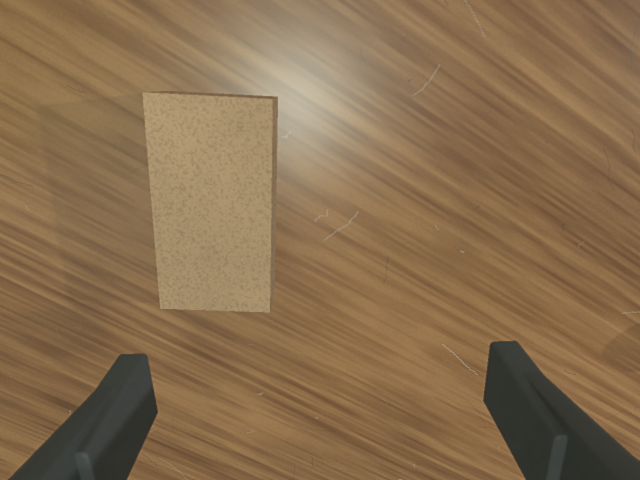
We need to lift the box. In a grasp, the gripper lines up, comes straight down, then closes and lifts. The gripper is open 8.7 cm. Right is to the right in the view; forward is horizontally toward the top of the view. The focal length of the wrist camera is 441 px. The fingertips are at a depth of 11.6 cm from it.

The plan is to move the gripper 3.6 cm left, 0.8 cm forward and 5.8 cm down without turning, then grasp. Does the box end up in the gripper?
Yes.

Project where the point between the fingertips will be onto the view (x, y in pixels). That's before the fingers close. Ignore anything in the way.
[223, 264]

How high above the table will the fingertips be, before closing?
1.5 cm
